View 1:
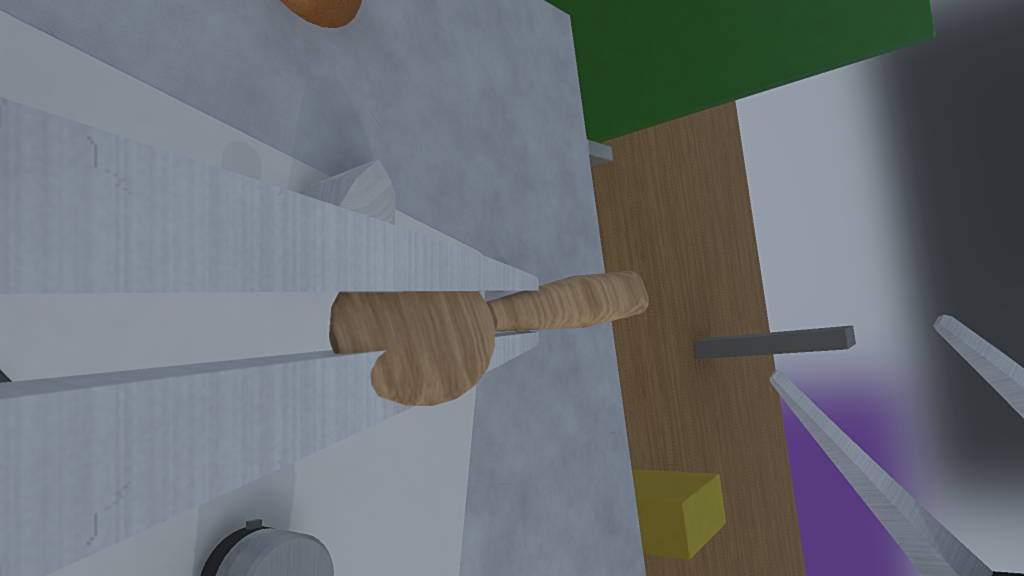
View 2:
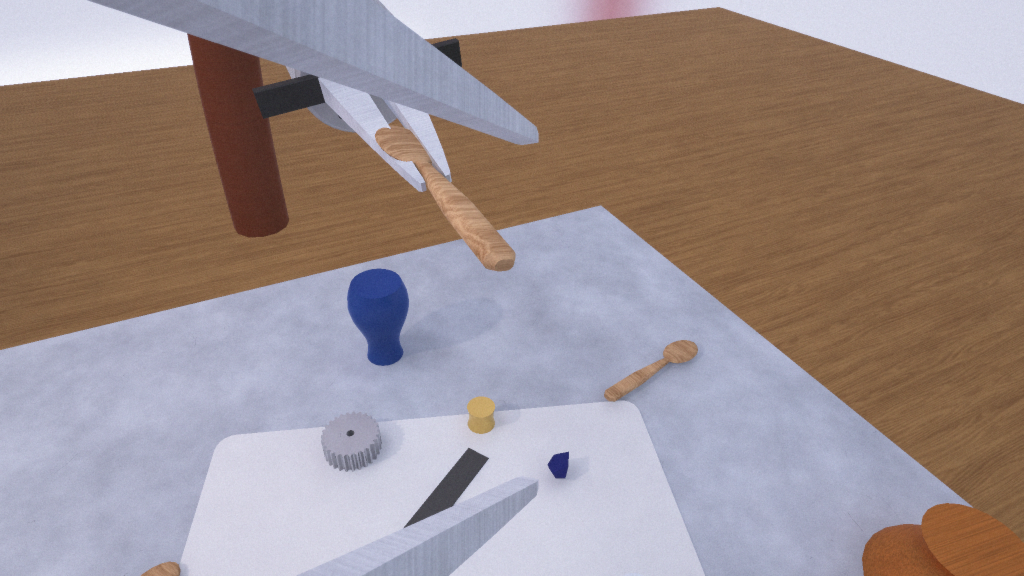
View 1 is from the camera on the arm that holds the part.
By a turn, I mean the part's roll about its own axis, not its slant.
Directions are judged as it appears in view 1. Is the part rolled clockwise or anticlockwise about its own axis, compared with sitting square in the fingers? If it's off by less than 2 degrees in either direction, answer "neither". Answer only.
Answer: anticlockwise
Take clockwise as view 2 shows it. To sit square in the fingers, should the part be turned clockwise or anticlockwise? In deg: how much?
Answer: anticlockwise, 20 degrees
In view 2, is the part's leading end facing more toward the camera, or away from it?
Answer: toward
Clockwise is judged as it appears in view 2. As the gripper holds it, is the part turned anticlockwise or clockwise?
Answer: clockwise
